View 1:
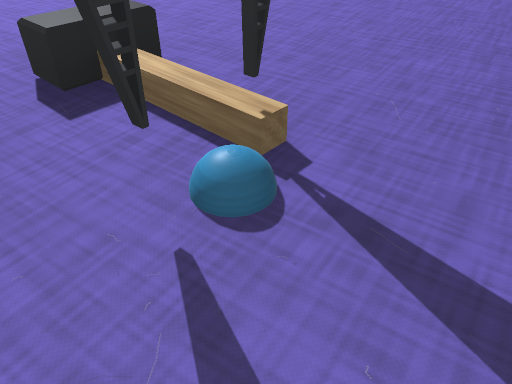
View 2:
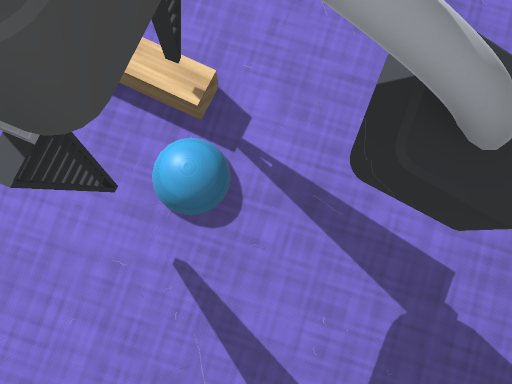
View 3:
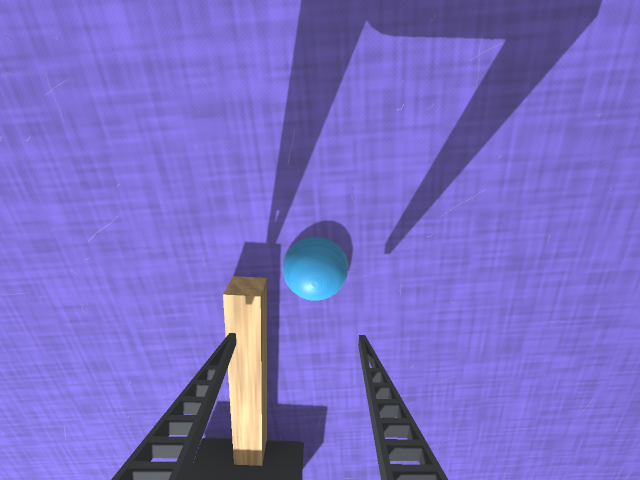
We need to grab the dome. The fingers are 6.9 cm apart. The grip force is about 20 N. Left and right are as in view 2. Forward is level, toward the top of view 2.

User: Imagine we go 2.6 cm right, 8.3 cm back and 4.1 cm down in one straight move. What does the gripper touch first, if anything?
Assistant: The dome
